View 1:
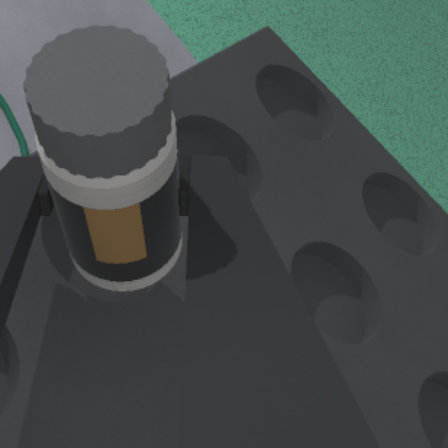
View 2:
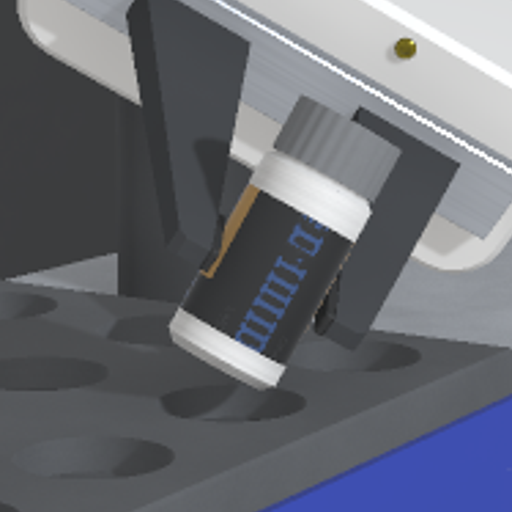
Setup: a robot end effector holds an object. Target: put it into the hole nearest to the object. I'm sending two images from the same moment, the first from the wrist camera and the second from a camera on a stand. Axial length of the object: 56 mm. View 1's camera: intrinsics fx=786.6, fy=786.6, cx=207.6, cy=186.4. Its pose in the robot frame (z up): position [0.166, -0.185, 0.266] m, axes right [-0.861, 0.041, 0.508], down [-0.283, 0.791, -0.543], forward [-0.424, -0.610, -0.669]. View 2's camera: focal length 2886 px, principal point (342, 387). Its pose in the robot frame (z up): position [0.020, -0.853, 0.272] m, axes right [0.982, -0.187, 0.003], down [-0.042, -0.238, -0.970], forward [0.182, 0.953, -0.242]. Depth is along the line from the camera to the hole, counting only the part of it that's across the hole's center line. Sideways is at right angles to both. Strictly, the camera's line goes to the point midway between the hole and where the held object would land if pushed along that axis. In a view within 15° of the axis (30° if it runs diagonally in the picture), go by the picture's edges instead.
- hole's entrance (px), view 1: (105, 241)
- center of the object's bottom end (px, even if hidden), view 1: (126, 244)
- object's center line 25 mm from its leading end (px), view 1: (115, 183)
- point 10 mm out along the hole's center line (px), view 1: (123, 218)
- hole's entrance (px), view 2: (231, 402)
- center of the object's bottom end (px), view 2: (217, 365)
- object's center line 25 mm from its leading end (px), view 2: (276, 258)
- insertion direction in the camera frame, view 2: [0.00, 0.97, 0.24]
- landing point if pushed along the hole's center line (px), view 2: (217, 398)
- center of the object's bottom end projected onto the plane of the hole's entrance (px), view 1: (113, 259)
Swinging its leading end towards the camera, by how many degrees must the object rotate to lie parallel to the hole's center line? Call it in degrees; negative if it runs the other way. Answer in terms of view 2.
-10.5
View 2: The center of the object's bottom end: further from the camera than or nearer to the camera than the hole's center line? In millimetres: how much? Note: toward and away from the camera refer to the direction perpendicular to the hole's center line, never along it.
further, 4 mm
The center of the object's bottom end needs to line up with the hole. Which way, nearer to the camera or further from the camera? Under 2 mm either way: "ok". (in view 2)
nearer
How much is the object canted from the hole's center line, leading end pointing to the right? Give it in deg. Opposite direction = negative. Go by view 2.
-29.4
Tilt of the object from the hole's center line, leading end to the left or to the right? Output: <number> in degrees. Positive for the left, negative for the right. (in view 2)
29.4
